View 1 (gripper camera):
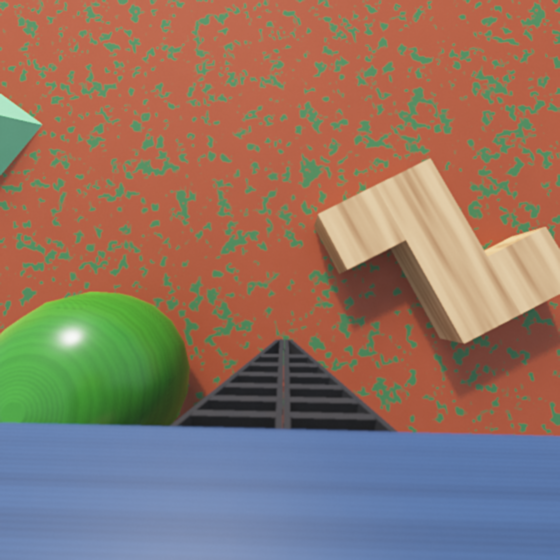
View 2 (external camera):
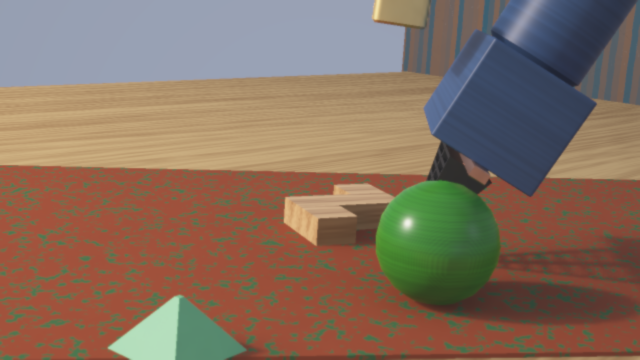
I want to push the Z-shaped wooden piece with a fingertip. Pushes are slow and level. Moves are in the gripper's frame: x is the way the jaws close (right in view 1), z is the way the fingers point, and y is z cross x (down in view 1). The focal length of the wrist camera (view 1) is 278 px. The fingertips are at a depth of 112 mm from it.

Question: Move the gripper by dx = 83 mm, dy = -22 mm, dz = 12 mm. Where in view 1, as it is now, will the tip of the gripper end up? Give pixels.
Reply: [488, 286]

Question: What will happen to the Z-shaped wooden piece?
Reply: It slides, and turns counterclockwise by about 30° (seen from above).
